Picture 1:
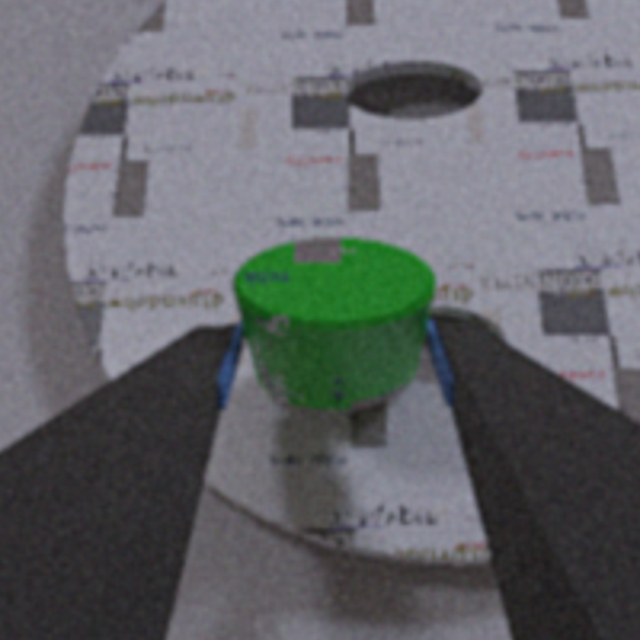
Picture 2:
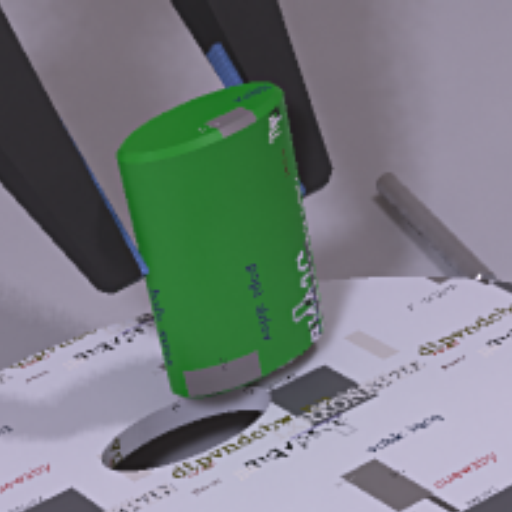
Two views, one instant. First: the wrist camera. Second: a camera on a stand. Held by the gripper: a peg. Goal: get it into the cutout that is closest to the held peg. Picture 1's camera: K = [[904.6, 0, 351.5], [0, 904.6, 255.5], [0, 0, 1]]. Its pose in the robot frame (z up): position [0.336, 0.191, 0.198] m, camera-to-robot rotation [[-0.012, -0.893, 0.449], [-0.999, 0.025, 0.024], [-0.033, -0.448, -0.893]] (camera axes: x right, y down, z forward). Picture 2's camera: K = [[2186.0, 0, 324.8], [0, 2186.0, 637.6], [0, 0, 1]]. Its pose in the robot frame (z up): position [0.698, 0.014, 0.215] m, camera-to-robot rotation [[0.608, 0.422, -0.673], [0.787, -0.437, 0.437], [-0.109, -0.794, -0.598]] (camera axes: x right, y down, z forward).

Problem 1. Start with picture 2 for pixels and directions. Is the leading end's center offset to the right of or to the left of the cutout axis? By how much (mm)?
right, 13 mm
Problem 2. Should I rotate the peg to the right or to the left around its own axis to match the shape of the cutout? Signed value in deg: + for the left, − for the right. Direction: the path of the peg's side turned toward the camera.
0
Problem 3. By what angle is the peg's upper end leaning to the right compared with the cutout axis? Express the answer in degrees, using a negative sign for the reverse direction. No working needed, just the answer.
-3
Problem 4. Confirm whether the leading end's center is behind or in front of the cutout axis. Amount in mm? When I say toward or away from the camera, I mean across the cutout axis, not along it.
behind, 16 mm
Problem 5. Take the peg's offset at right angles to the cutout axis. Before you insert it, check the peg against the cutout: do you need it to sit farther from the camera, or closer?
Closer
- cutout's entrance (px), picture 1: (426, 343)
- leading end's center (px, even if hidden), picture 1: (335, 372)
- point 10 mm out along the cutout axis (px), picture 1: (428, 325)
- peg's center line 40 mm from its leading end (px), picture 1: (334, 298)
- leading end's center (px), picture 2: (249, 360)
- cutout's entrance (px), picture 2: (187, 427)
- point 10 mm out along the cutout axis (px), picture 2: (178, 379)
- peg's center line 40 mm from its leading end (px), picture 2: (208, 160)
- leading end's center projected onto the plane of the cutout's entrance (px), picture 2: (251, 372)
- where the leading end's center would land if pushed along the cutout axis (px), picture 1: (336, 376)
